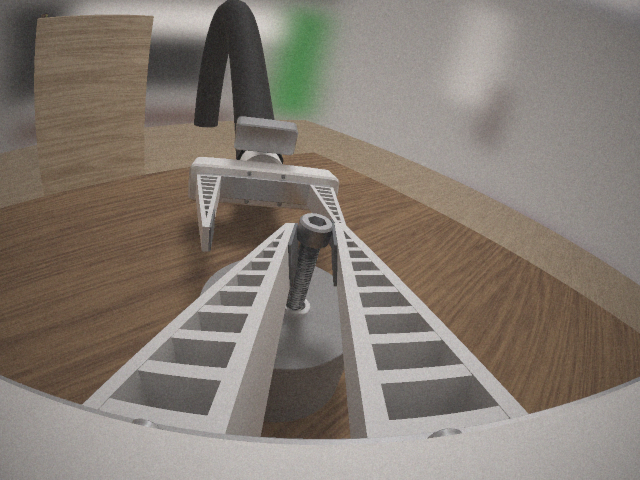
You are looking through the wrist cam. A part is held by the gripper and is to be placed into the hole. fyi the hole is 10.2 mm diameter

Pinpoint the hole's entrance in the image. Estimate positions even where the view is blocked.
(296, 304)
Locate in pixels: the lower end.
(294, 304)
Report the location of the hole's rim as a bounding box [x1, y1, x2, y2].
[287, 298, 305, 310]
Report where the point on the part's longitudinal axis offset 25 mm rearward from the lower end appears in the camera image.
(303, 269)
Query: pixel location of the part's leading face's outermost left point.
(285, 302)
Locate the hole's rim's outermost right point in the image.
(305, 306)
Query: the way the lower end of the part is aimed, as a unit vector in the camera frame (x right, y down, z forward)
[-0.25, 0.81, 0.53]
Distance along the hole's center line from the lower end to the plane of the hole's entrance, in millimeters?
3.8 mm
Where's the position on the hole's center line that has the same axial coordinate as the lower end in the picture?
(297, 299)
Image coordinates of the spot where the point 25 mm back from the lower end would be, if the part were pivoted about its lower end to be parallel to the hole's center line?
(301, 267)
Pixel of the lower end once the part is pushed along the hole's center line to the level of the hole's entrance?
(293, 309)
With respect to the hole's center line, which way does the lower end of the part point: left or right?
Left
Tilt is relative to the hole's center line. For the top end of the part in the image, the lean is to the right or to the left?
right
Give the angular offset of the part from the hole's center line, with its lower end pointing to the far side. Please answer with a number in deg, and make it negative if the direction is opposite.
2.5
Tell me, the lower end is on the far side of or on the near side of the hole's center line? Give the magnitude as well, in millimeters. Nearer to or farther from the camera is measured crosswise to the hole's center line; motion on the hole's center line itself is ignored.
5.0 mm to the near side
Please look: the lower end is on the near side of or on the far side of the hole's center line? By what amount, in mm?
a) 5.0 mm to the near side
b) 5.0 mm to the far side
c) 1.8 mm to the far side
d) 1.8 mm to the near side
a
